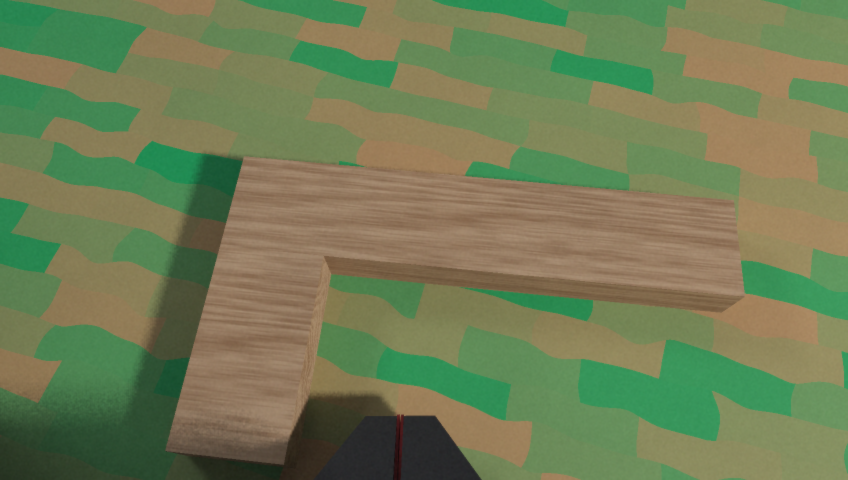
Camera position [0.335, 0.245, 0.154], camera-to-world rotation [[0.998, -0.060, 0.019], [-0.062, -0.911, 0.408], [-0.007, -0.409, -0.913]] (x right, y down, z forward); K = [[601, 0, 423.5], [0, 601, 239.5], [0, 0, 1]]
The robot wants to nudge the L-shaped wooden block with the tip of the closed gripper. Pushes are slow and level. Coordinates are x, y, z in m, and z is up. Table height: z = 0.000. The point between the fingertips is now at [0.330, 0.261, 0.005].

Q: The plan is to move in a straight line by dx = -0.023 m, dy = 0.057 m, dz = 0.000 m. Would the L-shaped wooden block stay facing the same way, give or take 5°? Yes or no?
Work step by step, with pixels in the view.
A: The push goes from [401, 435] to [309, 223].
In the view, it goes mostly up.
The center of mass is at [421, 264].
The push's line passes left of the center of mass.
Pushing up, left of the center of mass, turns it clockwise.
Answer: No
